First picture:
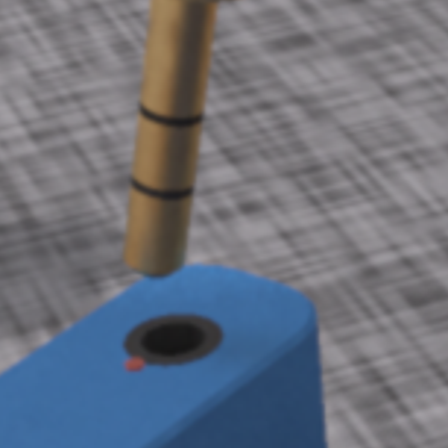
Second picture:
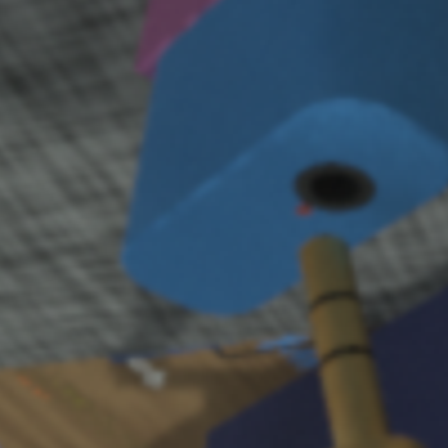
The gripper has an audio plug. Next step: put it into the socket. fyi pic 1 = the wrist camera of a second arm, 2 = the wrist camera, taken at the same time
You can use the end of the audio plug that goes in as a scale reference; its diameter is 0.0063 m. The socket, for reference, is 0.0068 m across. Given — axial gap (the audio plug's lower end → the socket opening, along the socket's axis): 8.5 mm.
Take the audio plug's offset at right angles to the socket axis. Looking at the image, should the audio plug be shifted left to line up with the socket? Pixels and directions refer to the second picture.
No
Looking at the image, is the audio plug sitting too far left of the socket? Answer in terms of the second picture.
Yes
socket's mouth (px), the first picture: (173, 339)
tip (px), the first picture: (152, 267)
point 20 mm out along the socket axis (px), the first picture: (150, 159)
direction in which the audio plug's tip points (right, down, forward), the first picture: [-0.15, 0.75, 0.64]
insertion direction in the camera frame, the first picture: [0.08, 0.75, 0.66]
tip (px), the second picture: (321, 244)
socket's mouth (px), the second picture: (334, 187)
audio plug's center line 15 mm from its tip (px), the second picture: (343, 349)
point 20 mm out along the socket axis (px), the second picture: (326, 324)
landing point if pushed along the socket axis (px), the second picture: (325, 188)
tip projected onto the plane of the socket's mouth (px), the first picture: (162, 341)
